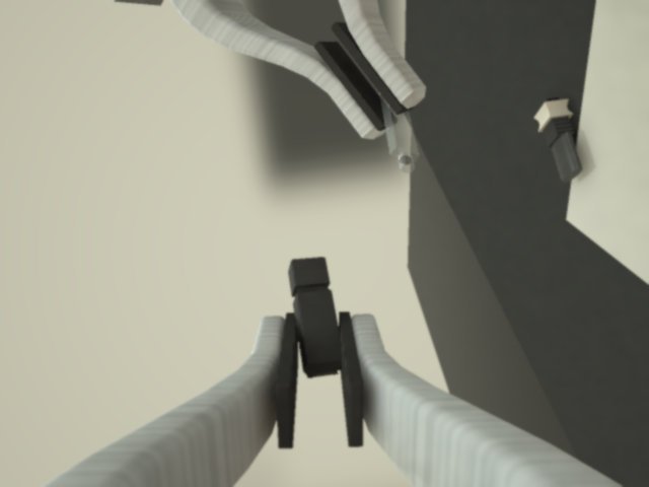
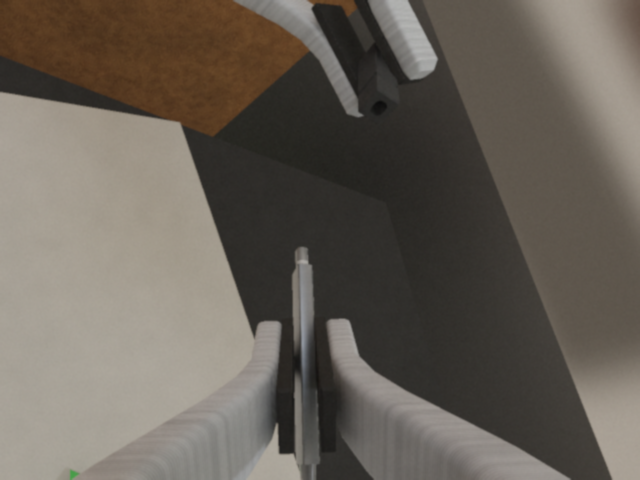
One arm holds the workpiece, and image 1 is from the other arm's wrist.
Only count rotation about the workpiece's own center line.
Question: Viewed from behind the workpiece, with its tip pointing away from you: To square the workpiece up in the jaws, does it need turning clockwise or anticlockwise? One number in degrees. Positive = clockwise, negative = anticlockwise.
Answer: -13
